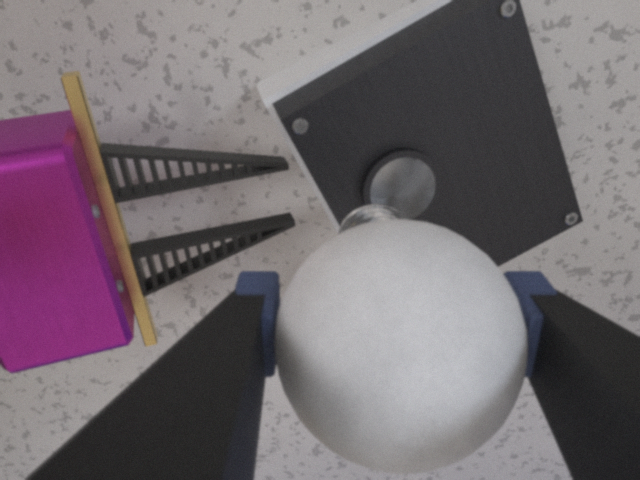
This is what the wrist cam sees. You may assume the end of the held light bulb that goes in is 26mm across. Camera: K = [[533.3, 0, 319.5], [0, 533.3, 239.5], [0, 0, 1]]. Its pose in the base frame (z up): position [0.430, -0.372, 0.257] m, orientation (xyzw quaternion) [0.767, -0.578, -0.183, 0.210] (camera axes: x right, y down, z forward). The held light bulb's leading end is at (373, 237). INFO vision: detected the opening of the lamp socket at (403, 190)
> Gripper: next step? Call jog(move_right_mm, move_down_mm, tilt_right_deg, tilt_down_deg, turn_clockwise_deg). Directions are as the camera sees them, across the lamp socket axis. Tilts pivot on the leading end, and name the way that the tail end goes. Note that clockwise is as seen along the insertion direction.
jog(20.7, -3.8, 10, 1, 0)

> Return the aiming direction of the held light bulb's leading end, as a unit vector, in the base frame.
[-0.13, 0.00, -0.99]

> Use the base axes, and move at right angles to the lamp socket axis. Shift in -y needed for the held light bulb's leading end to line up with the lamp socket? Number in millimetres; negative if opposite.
18.6

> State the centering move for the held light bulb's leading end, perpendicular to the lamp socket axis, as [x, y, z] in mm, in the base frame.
[8.6, -18.6, -4.8]

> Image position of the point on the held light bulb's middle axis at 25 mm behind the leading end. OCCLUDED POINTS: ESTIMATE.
(381, 271)

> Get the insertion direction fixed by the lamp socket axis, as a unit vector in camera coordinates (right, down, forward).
[-0.18, -0.43, 0.88]

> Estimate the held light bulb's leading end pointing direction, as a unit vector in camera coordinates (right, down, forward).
[0.00, -0.42, 0.91]

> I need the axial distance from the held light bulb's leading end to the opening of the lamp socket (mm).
32.1

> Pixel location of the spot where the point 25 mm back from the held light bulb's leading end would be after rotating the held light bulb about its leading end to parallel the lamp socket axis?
(396, 272)

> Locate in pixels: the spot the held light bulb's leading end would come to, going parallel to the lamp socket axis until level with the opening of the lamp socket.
(352, 202)

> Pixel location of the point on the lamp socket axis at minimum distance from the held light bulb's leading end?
(432, 222)
